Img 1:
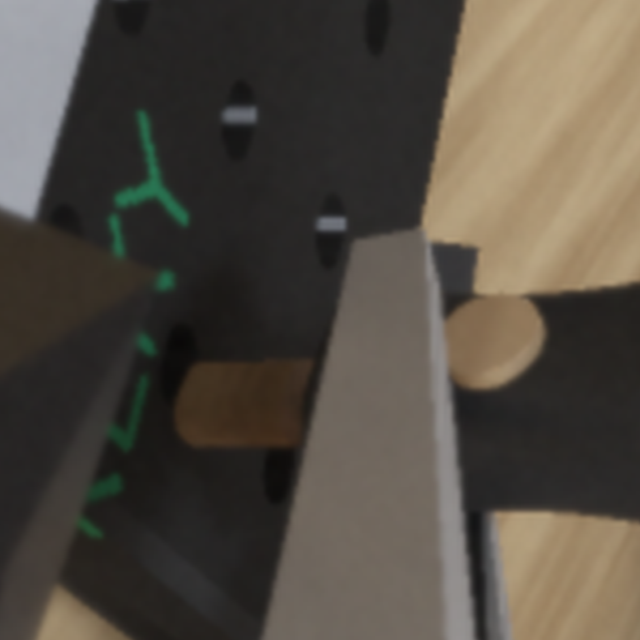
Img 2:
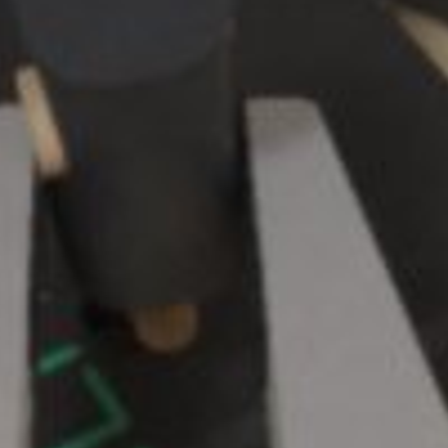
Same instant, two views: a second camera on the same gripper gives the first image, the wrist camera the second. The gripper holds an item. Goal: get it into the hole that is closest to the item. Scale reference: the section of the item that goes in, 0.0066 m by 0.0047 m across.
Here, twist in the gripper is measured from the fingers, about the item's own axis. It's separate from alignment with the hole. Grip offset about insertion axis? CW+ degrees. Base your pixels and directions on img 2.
-13°

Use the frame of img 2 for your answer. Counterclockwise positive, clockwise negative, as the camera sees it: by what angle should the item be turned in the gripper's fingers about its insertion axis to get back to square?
-13°

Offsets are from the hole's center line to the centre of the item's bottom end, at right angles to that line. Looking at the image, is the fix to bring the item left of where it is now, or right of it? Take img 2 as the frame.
The fix is to bring it left.

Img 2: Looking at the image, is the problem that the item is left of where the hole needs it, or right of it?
It's right of it.

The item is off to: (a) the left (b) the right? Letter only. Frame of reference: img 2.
b

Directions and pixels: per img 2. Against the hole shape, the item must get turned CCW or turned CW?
CCW

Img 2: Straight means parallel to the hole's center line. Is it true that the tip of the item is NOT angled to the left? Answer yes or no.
yes

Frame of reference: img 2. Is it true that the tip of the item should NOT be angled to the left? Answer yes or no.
no
